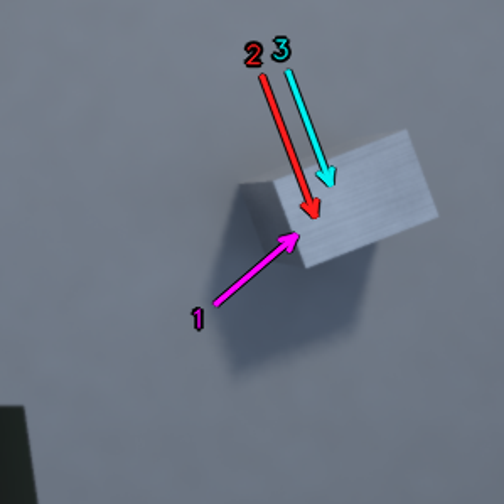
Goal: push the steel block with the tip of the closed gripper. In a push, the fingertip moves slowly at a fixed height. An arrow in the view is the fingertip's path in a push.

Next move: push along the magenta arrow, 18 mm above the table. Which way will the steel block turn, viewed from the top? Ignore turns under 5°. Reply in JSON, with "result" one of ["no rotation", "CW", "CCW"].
{"result": "no rotation"}
